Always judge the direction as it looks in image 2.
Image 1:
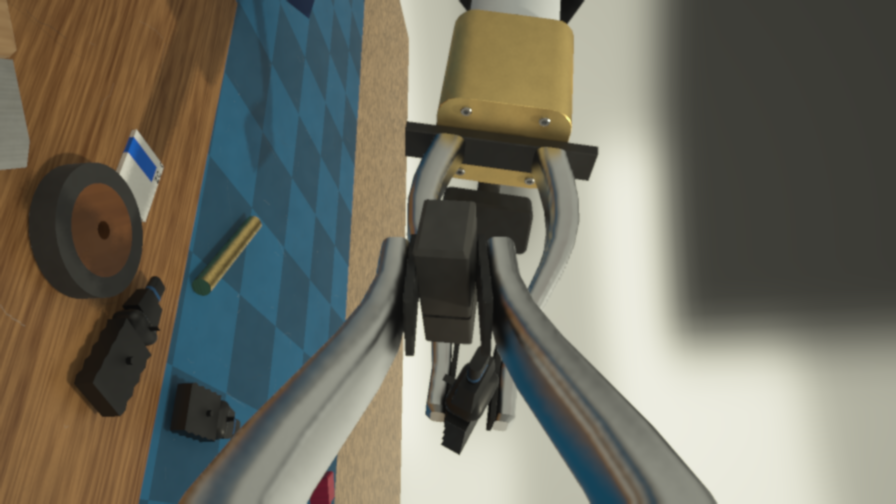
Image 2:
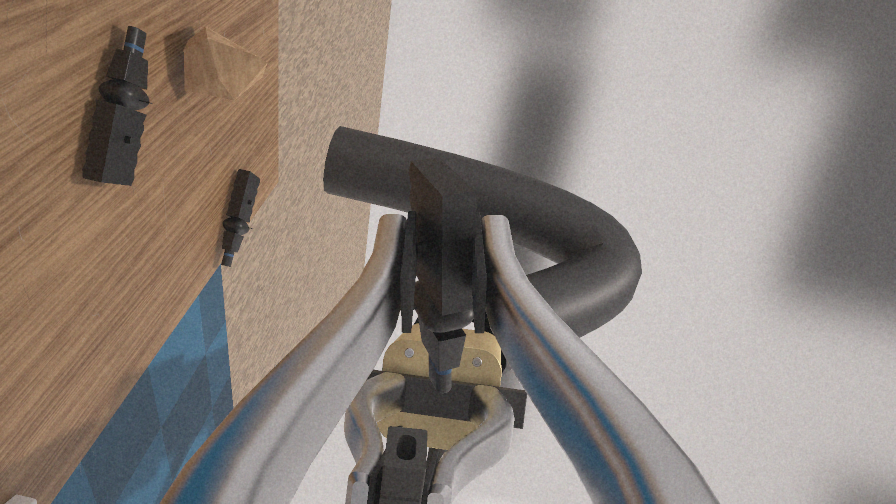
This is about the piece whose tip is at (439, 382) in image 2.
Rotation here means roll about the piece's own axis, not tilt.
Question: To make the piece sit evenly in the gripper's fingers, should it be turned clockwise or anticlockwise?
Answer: clockwise
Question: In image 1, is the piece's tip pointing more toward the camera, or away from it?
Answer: toward
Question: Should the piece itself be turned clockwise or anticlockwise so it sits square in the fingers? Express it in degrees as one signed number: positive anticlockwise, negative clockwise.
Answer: -21
